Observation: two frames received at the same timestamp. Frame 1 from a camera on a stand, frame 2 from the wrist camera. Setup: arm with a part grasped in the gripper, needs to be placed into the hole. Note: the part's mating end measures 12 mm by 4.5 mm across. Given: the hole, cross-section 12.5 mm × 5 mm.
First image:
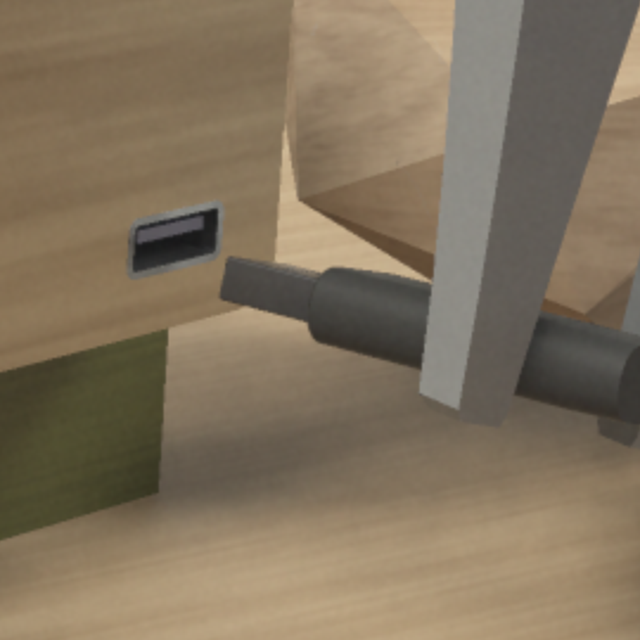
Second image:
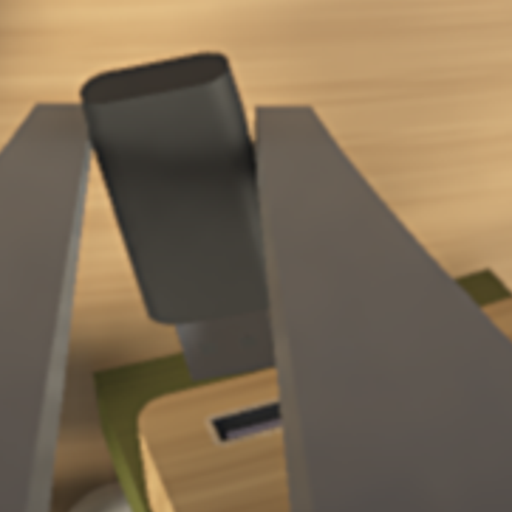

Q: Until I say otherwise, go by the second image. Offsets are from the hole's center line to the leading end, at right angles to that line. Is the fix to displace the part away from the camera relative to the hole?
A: No
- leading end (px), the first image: (252, 281)
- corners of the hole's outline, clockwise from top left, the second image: (209, 419), (295, 396), (308, 418), (220, 442)
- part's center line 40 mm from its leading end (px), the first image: (599, 370)
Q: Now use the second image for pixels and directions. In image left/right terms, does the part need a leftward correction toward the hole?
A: No
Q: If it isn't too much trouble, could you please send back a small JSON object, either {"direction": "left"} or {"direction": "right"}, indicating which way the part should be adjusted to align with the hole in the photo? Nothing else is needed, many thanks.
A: {"direction": "right"}
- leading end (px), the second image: (236, 363)
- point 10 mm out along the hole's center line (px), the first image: (246, 264)
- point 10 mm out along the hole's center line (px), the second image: (255, 366)
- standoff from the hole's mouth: 9.3 mm
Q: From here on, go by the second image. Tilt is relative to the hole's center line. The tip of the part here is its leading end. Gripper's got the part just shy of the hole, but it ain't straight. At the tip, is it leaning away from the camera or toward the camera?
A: Away
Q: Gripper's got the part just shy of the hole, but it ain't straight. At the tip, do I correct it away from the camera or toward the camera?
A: Toward
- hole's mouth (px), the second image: (259, 419)
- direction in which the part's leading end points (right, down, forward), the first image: [-0.78, -0.14, 0.61]
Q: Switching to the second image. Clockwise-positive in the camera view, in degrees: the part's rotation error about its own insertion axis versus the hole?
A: 16°
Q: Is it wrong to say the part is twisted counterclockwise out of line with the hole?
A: Yes
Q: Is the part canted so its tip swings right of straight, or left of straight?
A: Right
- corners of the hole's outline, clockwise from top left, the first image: (134, 226), (218, 206), (215, 252), (131, 273)
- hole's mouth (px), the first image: (175, 239)
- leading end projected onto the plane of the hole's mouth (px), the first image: (187, 258)
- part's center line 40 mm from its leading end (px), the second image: (166, 123)
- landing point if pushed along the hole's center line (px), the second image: (240, 412)
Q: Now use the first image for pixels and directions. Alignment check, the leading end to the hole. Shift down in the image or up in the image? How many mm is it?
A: up, 1.4 mm
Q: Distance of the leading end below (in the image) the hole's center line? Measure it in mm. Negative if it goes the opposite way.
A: 1.4
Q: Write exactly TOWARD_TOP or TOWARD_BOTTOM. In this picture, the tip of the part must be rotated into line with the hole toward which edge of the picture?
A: TOWARD_TOP
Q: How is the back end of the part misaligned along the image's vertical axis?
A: Tilted up
